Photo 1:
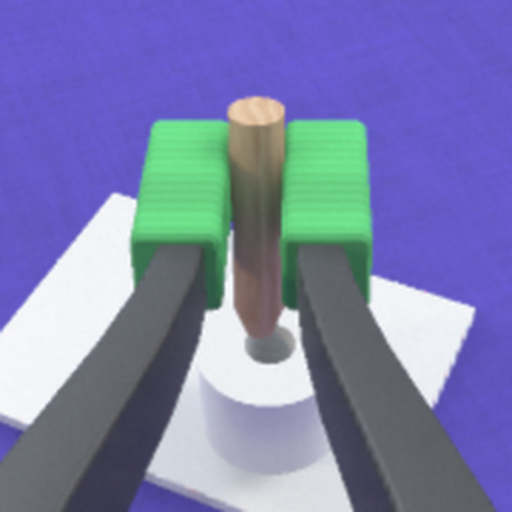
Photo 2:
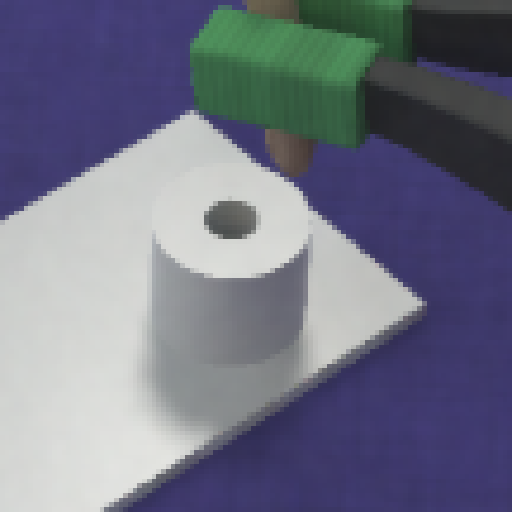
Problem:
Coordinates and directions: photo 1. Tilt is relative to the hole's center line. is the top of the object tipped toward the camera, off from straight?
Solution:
no
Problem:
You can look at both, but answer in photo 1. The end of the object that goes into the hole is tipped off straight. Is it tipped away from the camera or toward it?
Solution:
toward
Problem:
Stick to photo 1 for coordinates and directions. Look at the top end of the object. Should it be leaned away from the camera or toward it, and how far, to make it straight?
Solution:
Toward the camera, 10.2 degrees
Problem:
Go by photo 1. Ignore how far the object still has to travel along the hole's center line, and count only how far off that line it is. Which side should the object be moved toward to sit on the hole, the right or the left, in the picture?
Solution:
right
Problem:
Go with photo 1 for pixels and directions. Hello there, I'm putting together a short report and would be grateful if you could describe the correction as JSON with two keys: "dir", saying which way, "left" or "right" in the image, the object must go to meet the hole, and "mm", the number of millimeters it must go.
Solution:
{"dir": "right", "mm": 1.3}
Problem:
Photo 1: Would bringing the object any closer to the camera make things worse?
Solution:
Yes
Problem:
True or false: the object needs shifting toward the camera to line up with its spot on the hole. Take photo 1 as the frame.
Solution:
False
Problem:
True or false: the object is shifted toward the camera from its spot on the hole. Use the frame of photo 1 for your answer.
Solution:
True
